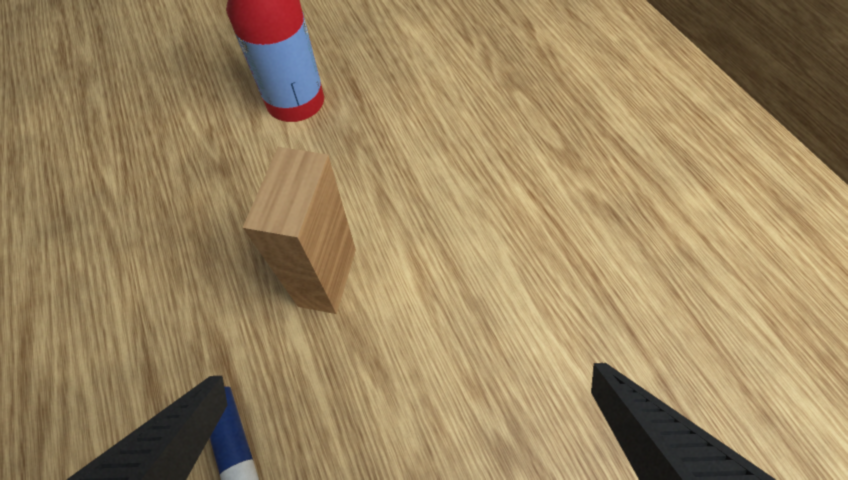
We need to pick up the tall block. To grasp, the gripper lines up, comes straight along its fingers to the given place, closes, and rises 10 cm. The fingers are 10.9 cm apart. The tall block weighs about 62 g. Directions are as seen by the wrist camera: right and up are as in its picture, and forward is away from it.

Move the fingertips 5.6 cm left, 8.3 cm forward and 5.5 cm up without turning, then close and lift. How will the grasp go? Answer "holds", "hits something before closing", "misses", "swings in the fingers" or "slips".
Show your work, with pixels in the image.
Open fingertips: (181, 217) and (411, 210)
Their height above the table: 7.8 cm
Way in: clear.
The fingers overlap it by 2.9 cm from their tips.
Width at the pads: 2.8 cm
Once gripped, the pads press on it head-on.
Weight: about 62 g
Center of mass: (311, 240)
The pads can hold that.
Answer: holds

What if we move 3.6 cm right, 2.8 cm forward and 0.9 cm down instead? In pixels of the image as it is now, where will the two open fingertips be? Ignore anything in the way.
(359, 390) and (663, 379)

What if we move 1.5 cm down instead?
(225, 442) and (592, 429)
